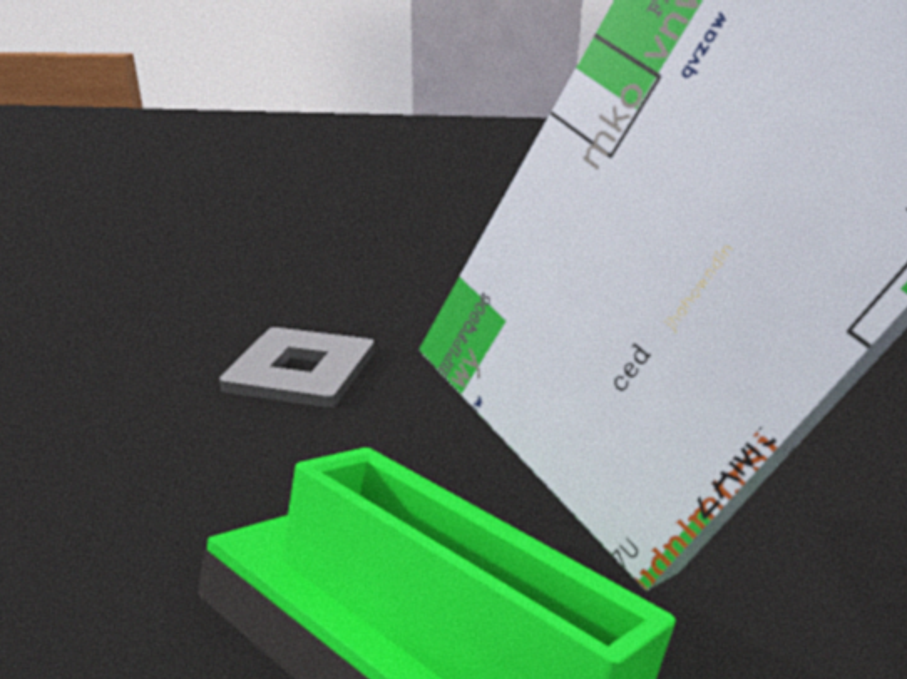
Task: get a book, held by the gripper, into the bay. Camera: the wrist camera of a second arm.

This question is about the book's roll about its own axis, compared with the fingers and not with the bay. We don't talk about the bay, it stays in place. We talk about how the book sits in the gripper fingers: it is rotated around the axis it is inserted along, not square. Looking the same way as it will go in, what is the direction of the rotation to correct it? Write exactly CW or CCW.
CCW

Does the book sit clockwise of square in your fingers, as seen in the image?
Yes

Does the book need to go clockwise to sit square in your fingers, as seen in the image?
No

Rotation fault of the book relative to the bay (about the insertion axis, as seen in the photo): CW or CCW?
CW

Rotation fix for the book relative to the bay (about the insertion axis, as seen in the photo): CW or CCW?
CCW

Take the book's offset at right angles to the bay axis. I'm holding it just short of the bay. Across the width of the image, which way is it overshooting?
To the right.

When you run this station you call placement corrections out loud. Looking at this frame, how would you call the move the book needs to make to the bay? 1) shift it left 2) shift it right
1

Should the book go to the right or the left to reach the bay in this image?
The left

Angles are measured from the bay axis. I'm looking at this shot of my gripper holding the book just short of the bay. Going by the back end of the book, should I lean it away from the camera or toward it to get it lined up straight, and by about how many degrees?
Away from the camera, 11°

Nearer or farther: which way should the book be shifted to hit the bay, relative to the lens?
Nearer

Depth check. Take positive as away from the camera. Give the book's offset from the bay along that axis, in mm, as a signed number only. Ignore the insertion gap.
+21.2

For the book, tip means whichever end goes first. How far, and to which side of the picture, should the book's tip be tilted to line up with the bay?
18° to the right
